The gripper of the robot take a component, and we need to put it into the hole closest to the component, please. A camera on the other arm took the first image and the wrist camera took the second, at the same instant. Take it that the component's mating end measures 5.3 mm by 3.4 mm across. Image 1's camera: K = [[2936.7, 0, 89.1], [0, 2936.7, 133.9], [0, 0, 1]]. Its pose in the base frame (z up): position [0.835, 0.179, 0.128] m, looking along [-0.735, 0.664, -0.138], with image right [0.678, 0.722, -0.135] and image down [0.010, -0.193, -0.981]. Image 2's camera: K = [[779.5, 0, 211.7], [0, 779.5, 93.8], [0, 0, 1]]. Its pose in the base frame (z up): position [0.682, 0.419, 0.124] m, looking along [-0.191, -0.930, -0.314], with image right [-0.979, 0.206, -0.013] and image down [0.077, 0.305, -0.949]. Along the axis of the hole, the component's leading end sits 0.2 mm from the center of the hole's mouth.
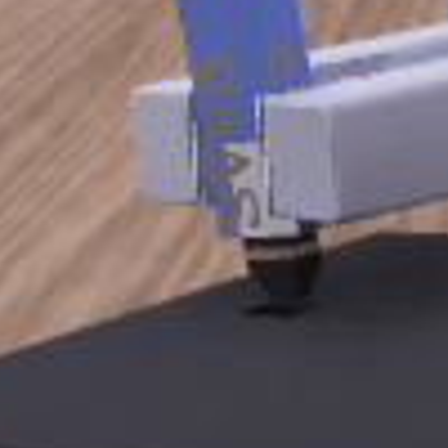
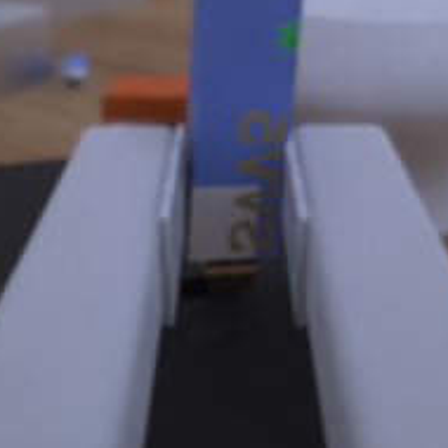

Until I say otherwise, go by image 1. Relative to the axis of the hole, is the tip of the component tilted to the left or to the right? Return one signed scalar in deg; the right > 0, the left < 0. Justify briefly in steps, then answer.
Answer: Tip at [291, 298]
20 mm back along its center line: [248, 61]
If it were straight, that would be at [260, 60]
The difference has a component of 12.3 px to the left
At about 12.2 px/mm, that's 12.3 / 12.2 = 1.0 mm
Its upper end leans asin(1.0 / 20) = 3° that way, so its tip points to the right
Answer: 3

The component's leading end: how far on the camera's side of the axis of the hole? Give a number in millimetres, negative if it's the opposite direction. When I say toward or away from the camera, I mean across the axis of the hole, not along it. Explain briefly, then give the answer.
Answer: Image 1: tip at [291, 298], hole at [279, 310]
Image 2: tip at [224, 296], hole at [207, 285]
Let g be the gap along the axis, d the offset away from image 1's camera, and s the offset to the right in image 1
s ≈ 1.1 mm
In image 1 it looks 0.8 mm out along the axis: 0.98 g + 0.2 d = 0.8
In image 2 it looks 1.7 mm across the axis (right is positive): 0.82 d - 0.57 s = 1.7
Solving: g = 0.2 mm, d = 2.8 mm
Answer: -2.8

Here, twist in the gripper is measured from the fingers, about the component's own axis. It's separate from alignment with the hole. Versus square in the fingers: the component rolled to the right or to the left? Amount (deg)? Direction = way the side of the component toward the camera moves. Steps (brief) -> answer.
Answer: Across its tip, its midline runs from [280, 299] to [301, 298]
Square in the fingers, that would run from [283, 298] to [299, 299]
So it's rolled about 13° to the right
Answer: 13 degrees right

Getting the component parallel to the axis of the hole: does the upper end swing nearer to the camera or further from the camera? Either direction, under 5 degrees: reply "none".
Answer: none
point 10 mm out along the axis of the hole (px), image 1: [263, 190]
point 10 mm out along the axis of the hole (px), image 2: [206, 201]
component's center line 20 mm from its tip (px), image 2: [238, 115]
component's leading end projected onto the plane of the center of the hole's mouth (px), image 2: [224, 298]
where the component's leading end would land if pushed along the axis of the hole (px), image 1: [291, 301]
